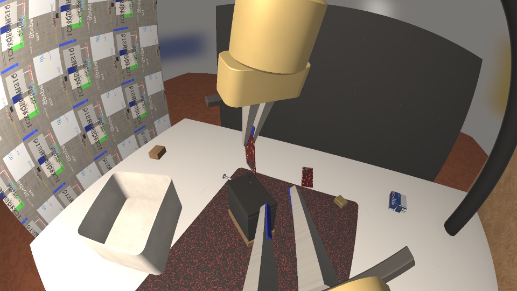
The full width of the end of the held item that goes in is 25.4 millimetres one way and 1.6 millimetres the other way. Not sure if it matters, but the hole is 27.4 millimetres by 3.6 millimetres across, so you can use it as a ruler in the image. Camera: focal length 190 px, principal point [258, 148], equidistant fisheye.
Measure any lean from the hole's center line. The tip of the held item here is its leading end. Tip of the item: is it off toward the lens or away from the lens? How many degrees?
Away from the lens, 9°

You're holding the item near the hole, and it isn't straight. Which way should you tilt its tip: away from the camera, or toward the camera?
toward

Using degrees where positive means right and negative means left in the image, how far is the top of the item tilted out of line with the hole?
-3°

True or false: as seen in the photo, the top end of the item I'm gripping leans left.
True

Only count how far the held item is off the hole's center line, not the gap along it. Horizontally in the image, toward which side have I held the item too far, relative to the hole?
The left.

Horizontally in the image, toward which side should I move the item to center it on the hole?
The right.

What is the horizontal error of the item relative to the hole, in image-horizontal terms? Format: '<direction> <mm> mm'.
left 3.6 mm
